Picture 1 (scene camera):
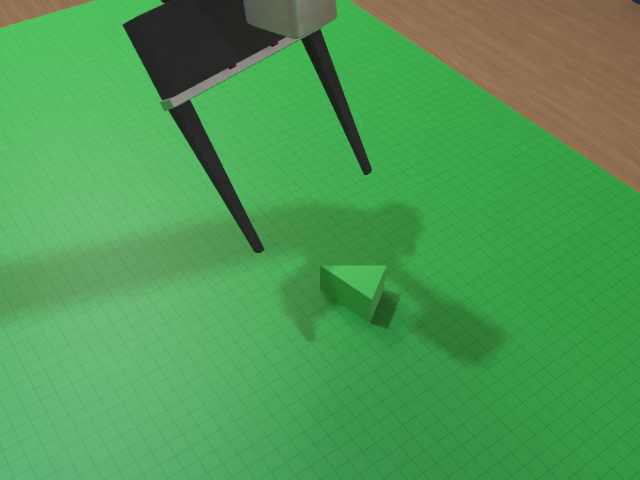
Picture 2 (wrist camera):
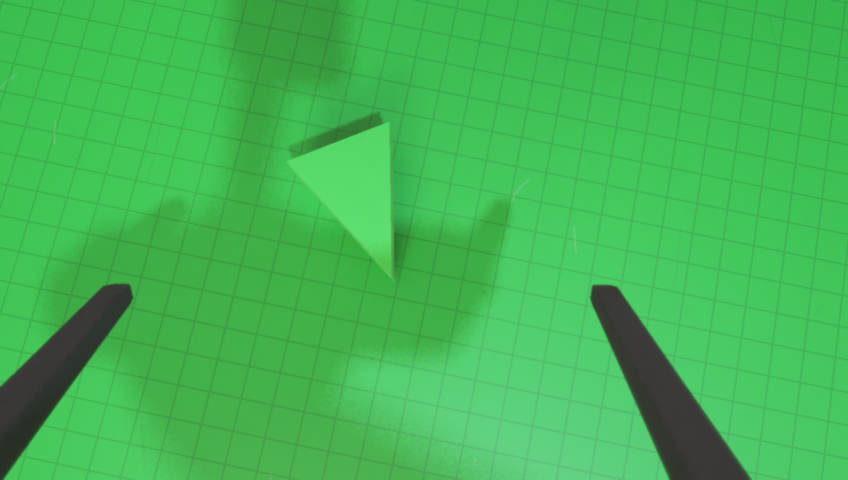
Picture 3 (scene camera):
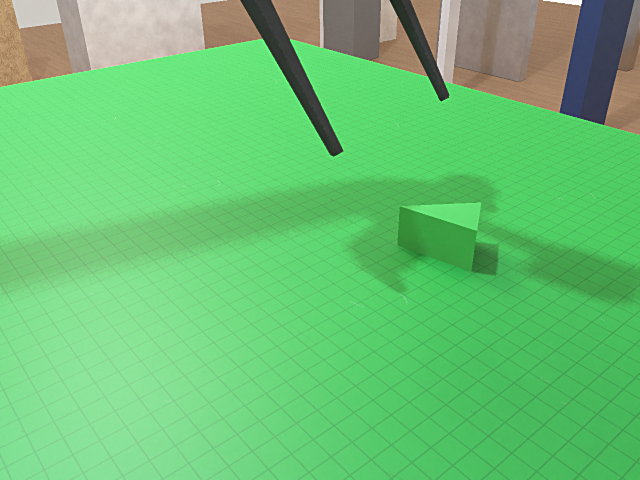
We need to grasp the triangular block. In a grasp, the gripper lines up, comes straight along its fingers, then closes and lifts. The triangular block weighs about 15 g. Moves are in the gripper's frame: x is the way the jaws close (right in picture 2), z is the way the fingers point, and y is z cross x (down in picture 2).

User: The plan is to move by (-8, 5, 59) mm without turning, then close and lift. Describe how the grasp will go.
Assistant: It's held firmly, and lifts cleanly.

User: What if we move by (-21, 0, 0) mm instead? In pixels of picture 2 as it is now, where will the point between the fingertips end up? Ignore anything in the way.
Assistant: (262, 291)

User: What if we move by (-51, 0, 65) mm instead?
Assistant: (209, 178)
